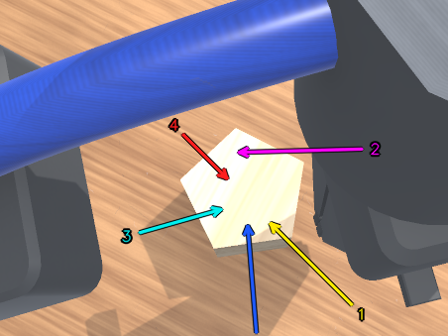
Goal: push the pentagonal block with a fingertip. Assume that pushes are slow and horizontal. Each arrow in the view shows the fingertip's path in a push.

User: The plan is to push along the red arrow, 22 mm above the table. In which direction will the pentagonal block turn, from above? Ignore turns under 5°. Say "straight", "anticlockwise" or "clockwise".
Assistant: straight
